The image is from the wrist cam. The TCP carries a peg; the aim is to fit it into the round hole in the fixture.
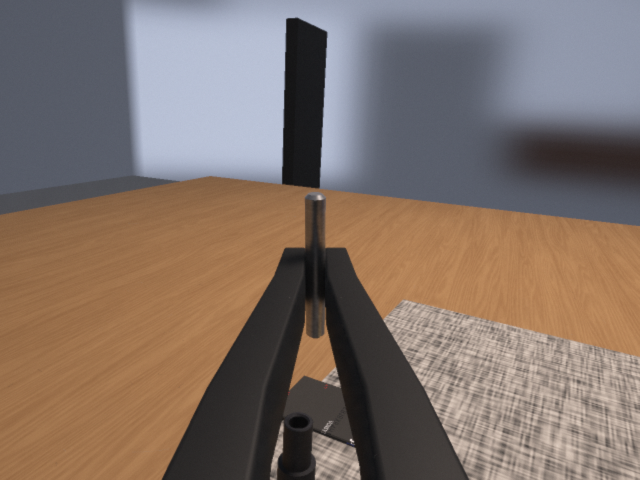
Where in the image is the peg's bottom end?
[315, 335]
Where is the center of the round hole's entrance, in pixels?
[298, 420]
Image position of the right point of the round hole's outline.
[308, 421]
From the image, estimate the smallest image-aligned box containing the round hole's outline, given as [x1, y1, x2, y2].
[288, 414, 308, 427]
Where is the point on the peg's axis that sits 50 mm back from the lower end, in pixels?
[315, 211]
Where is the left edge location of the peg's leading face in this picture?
[309, 335]
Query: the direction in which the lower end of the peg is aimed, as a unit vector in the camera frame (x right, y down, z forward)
[0.00, 0.93, 0.37]
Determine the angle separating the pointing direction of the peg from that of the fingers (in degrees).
90.0°
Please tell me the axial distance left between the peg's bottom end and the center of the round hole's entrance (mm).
37.1 mm
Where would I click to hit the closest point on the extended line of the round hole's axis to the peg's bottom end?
[302, 338]
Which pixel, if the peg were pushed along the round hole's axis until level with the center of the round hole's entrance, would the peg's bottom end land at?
[311, 416]
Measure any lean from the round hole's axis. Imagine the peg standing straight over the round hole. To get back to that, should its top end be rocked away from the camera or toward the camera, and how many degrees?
Away from the camera, 5.2 degrees.
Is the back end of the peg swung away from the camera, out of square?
No
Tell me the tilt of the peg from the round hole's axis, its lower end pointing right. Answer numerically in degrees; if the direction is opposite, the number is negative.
2.6
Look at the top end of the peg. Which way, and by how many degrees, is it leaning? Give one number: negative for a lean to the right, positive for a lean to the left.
+2.6°
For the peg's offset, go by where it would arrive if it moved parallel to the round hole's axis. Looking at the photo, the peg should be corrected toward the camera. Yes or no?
Yes
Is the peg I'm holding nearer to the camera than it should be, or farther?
It's farther than it should be.
